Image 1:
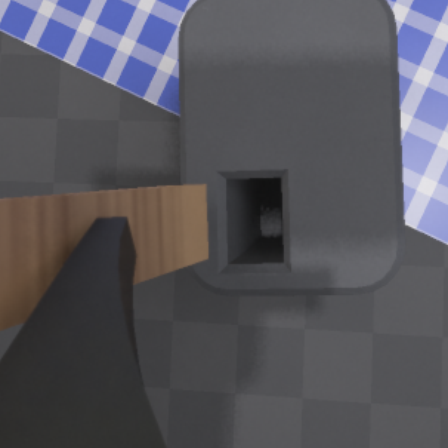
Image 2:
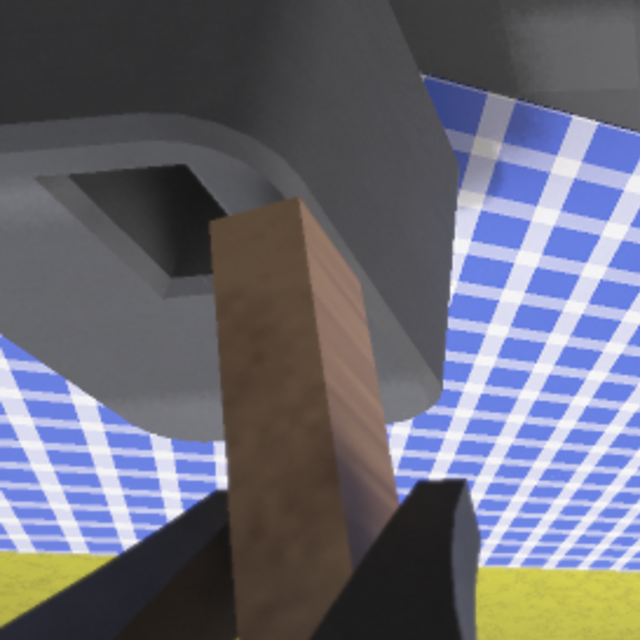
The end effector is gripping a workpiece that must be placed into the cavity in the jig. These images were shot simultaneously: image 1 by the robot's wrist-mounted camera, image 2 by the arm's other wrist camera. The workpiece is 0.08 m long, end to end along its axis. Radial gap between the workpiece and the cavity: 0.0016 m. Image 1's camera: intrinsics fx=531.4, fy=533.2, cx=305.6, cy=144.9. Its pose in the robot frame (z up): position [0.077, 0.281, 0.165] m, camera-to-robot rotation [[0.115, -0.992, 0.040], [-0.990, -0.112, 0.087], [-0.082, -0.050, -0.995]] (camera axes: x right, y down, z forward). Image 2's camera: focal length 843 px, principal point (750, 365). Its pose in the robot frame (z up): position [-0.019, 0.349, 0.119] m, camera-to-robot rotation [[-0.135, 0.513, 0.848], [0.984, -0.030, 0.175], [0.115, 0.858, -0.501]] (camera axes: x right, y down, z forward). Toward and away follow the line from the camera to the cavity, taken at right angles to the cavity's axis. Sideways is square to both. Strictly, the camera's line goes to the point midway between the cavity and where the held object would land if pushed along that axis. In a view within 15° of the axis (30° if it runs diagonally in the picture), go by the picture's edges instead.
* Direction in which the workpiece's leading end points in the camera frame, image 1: [0.33, 0.03, 0.94]
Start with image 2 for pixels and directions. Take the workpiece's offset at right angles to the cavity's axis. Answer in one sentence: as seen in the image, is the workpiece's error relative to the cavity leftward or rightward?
Its error is rightward.
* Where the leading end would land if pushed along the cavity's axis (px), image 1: (193, 219)
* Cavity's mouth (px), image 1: (253, 221)
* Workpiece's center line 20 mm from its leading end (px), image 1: (128, 233)
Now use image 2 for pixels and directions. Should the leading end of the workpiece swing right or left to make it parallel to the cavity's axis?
Right
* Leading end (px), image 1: (188, 221)
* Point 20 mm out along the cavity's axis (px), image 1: (233, 231)
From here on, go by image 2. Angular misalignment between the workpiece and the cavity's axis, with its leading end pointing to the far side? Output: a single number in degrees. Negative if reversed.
+9
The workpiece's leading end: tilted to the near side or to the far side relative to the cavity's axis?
Far side
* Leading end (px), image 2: (290, 251)
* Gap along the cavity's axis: 3.3 mm
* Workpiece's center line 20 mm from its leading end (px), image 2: (308, 393)
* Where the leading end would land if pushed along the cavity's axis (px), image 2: (294, 229)
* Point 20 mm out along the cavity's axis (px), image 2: (130, 388)
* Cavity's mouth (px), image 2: (174, 237)
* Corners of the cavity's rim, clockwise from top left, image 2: (60, 186), (182, 175), (270, 279), (168, 289)
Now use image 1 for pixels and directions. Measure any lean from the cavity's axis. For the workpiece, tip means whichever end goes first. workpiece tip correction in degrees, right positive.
-14
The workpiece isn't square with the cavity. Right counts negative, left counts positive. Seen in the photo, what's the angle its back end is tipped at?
14°
